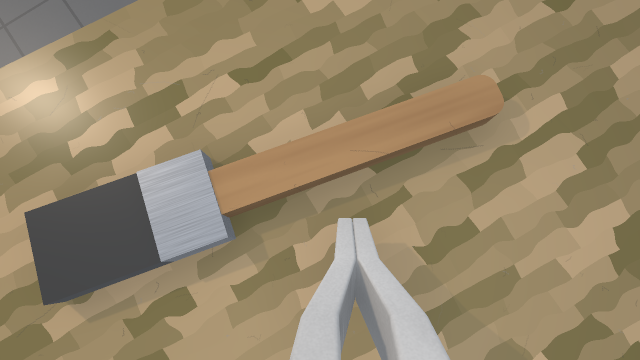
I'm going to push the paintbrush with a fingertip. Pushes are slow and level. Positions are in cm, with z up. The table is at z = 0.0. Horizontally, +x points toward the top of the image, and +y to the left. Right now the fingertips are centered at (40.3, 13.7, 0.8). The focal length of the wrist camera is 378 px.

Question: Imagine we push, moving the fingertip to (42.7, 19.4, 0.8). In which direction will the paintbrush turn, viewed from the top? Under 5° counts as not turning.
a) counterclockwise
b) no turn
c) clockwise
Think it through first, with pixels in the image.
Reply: The push goes from (351, 239) to (206, 177).
In the image, it goes mostly left.
The center of mass is at (240, 187).
The push's line passes through the center of mass.
Pushing left, through the center of mass, slides it with almost no turn.
Answer: b
